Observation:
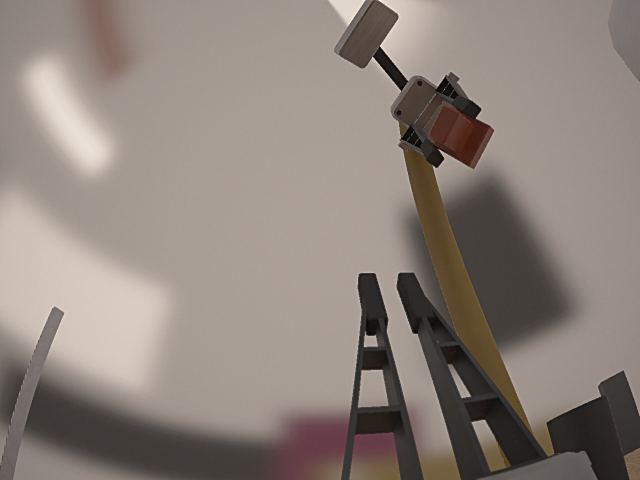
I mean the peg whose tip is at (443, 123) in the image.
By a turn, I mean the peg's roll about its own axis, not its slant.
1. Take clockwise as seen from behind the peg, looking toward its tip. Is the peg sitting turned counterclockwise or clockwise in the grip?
clockwise
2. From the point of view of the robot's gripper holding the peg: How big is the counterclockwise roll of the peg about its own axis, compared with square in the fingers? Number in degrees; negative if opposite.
-10
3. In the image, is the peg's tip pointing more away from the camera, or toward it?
toward
